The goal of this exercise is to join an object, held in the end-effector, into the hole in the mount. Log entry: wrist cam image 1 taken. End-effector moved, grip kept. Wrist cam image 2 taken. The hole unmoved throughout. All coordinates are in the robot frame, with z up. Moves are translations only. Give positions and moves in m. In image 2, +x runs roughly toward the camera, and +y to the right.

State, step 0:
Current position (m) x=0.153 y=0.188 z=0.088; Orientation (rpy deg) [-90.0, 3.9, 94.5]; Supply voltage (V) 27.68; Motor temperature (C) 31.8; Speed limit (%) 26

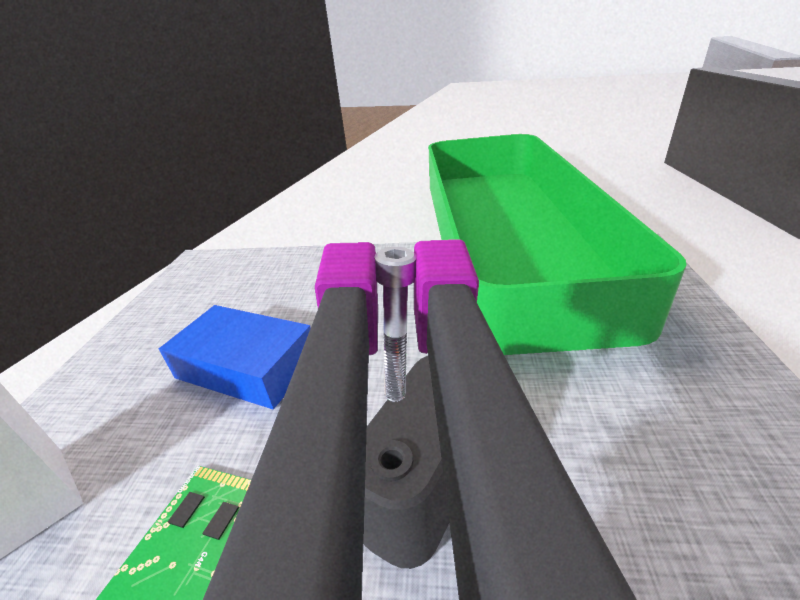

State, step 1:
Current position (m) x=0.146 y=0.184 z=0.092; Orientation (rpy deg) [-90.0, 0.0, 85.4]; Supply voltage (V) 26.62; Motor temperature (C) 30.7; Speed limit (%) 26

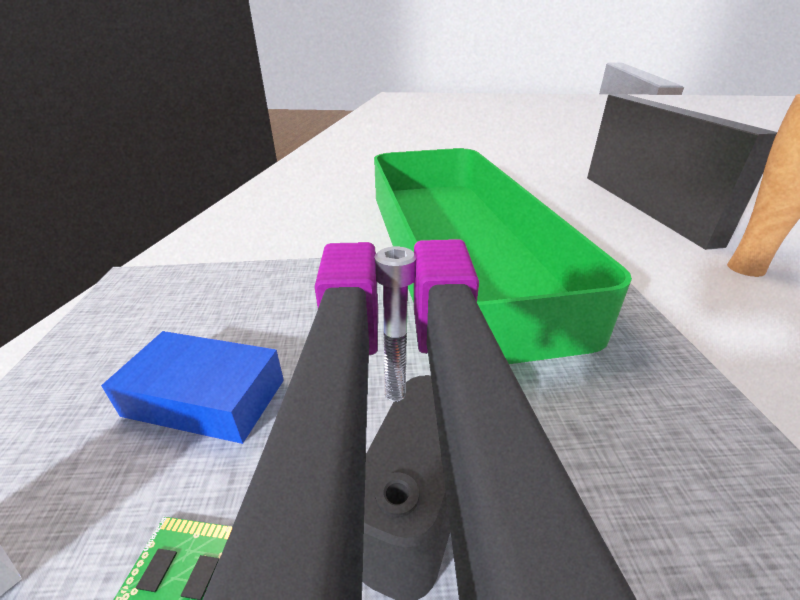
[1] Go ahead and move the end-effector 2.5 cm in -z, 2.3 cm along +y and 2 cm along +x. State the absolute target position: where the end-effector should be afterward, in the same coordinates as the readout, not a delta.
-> x=0.166 y=0.207 z=0.067
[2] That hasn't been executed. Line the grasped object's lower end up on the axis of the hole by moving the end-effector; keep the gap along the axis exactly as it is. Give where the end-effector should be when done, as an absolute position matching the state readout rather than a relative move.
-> x=0.152 y=0.183 z=0.092
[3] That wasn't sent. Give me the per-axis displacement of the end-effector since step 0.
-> x=-0.007 y=-0.004 z=0.004
